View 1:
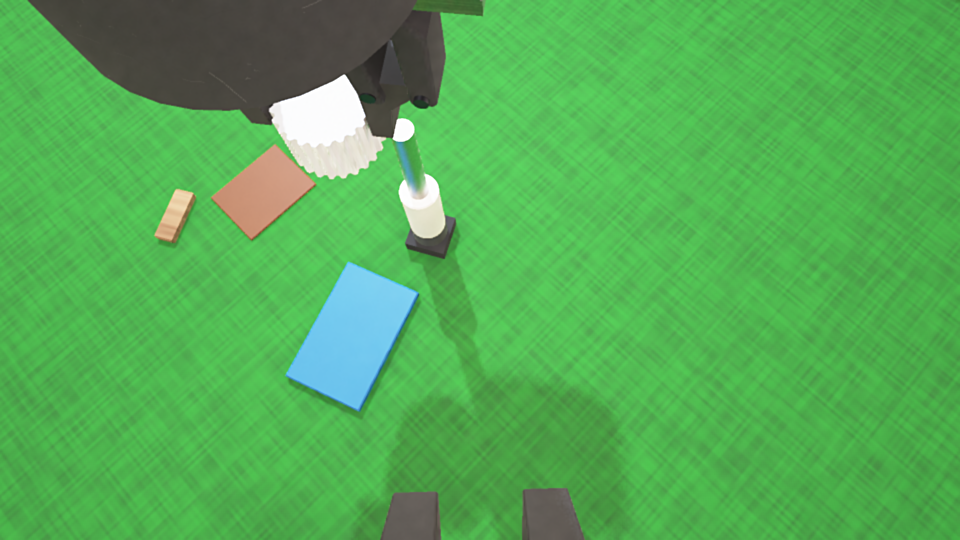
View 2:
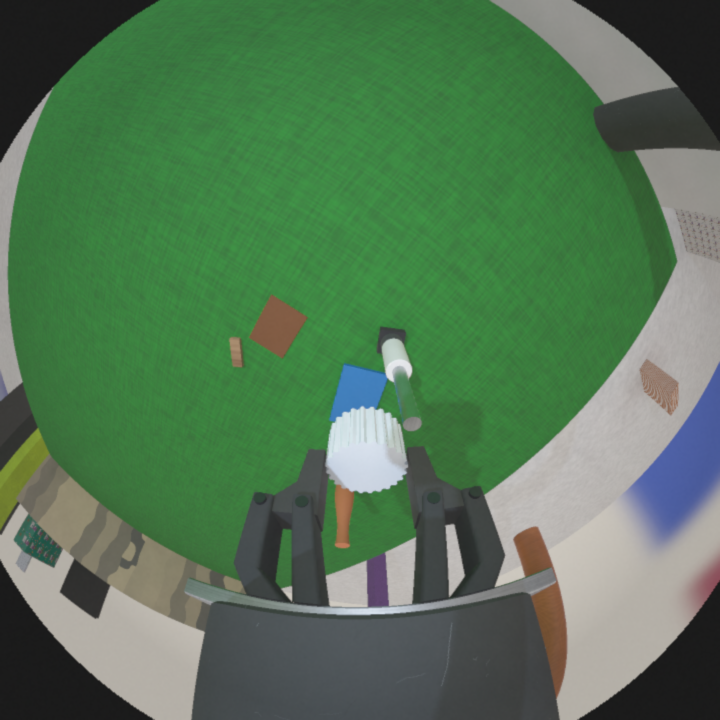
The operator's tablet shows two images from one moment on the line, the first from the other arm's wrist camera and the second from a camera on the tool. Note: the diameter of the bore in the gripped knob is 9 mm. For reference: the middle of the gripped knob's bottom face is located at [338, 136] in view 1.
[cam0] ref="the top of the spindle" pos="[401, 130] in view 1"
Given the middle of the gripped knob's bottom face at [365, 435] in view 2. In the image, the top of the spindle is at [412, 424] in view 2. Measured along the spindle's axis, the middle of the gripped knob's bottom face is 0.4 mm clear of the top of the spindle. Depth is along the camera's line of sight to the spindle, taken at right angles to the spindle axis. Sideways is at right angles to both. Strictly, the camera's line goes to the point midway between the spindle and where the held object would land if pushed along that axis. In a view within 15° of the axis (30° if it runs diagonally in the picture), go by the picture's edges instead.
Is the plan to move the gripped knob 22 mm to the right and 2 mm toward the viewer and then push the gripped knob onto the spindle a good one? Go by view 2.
Yes. It's already straight, so go ahead.
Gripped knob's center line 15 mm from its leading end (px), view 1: [326, 112]
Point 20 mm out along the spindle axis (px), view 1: [391, 97]
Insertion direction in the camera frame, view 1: [0.03, 0.32, 0.95]
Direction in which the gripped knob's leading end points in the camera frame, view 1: [0.03, 0.33, 0.94]
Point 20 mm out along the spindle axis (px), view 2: [420, 456]
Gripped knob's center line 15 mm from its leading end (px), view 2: [366, 458]
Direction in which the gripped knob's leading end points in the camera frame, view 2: [-0.02, -0.44, 0.90]
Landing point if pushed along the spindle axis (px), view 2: [365, 434]
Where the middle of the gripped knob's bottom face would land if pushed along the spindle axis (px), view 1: [338, 136]

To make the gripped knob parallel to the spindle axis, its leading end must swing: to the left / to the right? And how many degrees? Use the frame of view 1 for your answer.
0 deg

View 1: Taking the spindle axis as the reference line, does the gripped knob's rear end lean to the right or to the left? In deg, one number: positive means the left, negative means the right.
0
